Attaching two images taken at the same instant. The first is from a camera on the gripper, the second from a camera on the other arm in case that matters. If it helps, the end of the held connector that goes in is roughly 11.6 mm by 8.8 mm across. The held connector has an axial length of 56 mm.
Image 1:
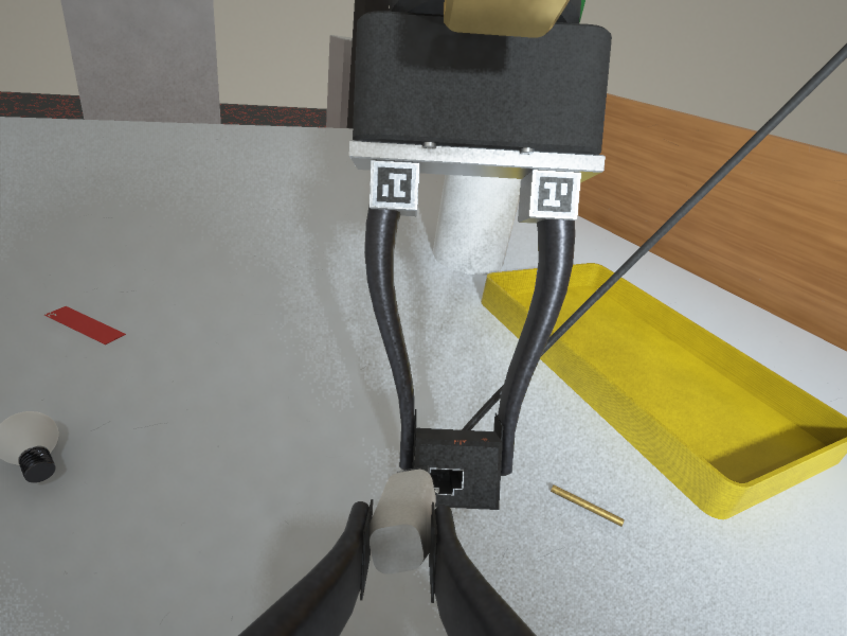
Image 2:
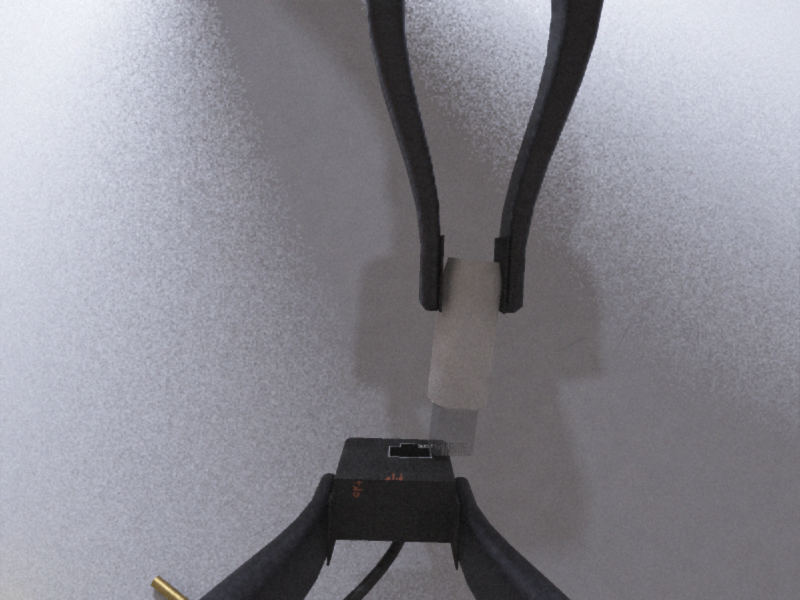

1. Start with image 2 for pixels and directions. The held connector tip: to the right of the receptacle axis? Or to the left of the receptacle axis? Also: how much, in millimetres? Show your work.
Tip at [449, 451], receptacle at [409, 452]
Gap along the axis ≈ 0.7 mm
Pushed straight in, it lands at [449, 453]
Its miss has a component of 39.7 px to the right
Scale that way ≈ 3.41 px/mm
Offset = 39.7 / 3.41 = 11.6 mm
=> 11.6 mm right

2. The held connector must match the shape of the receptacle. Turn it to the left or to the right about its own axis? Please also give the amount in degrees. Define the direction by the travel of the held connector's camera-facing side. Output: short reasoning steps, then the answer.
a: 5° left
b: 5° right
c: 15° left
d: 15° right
Across its tip, its midline runs from [430, 451] to [467, 451]
Matched to the receptacle, that would run from [429, 449] to [469, 453]
So it's rolled about 15° to the right
=> c

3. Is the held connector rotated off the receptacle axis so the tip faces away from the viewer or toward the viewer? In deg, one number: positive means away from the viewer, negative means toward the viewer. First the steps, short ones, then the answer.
If it were straight, the held connector would be seen about 66° from end-on
It's seen about 67° from end-on
Its tail end leans 67 - 66 = 1° away from the viewer, so its tip points toward the viewer
=> -1

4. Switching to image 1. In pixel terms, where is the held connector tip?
[414, 476]

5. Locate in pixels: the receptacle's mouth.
[446, 478]

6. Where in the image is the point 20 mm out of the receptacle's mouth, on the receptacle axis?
[450, 498]

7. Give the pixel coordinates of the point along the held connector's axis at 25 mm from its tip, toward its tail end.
[408, 502]

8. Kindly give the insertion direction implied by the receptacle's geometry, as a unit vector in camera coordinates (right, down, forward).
[-0.02, 0.00, 1.00]

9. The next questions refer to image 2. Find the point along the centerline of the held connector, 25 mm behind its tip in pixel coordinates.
[460, 368]

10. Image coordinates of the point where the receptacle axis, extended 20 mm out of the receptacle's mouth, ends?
[411, 385]

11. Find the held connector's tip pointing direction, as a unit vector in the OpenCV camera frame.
[-0.11, 0.99, 0.10]

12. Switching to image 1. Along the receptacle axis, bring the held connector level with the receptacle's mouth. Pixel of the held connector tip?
[414, 476]
